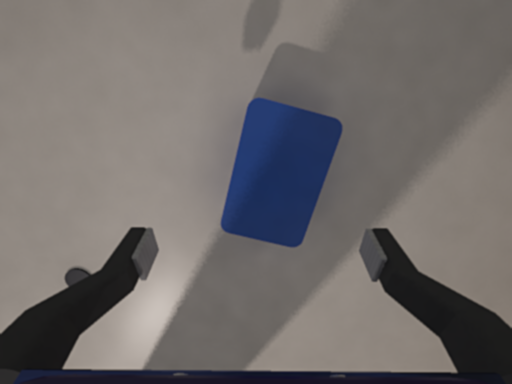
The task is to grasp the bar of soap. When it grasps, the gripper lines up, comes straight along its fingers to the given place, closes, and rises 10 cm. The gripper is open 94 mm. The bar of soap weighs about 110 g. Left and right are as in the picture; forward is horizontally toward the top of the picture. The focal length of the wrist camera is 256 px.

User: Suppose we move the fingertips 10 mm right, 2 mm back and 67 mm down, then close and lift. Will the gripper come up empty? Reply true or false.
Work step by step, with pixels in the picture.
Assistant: Open fingertips: [206, 193] and [340, 193]
Their height above the table: 13 mm
Way in: clear.
The fingers overlap it by 16 mm from their tips.
Width at the pads: 63 mm
Once gripped, the pads press on it about 15° from head-on.
Weight: about 110 g
Center of mass: [276, 174]
The pads can hold that.
Answer: false
